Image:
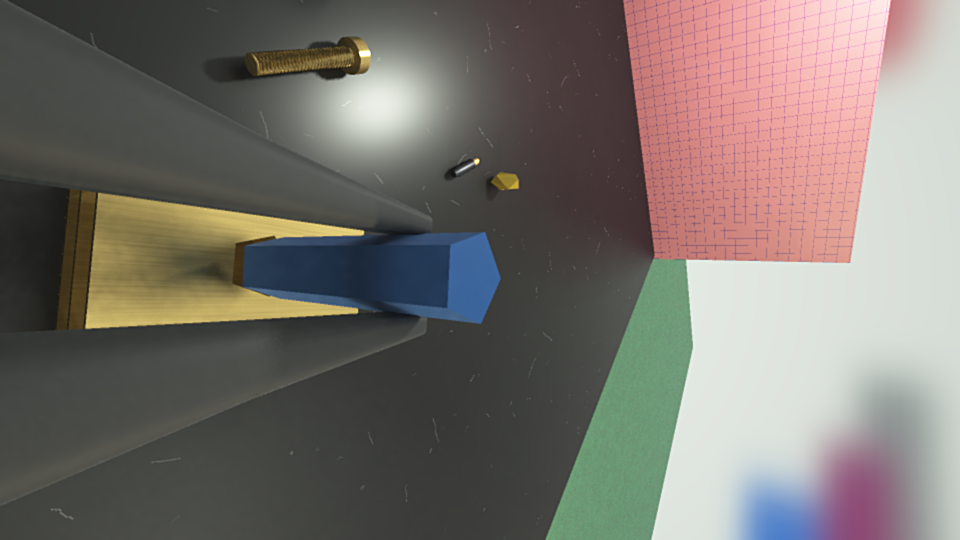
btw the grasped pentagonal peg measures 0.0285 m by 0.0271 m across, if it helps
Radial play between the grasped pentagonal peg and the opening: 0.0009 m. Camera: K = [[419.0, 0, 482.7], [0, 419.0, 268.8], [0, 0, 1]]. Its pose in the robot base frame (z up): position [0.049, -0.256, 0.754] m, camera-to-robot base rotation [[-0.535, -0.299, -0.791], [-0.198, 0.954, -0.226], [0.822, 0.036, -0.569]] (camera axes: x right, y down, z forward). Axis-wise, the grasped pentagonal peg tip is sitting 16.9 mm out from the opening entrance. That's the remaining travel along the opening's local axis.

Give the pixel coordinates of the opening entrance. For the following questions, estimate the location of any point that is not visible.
(262, 265)
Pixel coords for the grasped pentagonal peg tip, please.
(271, 267)
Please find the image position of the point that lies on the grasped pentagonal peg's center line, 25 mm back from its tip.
(303, 269)
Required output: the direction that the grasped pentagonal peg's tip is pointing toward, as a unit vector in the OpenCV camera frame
[-0.82, -0.03, 0.57]
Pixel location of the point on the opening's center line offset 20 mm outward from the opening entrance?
(284, 266)
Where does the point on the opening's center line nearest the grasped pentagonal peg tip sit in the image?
(281, 266)
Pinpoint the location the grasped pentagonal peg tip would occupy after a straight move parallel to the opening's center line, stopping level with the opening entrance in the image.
(252, 266)
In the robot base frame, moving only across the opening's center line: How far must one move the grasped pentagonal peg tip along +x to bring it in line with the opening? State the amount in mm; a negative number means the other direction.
-4.2
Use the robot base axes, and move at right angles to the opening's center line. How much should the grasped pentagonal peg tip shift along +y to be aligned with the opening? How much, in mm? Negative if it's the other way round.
-1.8
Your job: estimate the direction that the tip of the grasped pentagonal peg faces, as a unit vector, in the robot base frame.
[0.00, 0.01, -1.00]
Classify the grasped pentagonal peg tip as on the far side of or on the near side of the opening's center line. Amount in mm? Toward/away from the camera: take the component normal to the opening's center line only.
4.6 mm to the near side
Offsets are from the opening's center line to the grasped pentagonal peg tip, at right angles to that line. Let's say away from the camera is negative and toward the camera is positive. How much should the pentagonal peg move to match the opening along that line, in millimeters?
-4.6 mm
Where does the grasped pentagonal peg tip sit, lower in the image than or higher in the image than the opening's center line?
lower
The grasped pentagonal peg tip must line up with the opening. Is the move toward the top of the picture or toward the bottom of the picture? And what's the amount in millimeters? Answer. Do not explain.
0.7 mm up
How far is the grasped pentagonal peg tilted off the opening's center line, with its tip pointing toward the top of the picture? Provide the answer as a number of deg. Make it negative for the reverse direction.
0
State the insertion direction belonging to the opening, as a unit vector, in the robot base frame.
[0.00, 0.00, -1.00]
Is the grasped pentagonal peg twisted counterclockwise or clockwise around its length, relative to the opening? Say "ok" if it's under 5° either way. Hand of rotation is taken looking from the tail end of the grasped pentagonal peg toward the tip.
ok
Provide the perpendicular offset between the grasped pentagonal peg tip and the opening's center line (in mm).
4.6
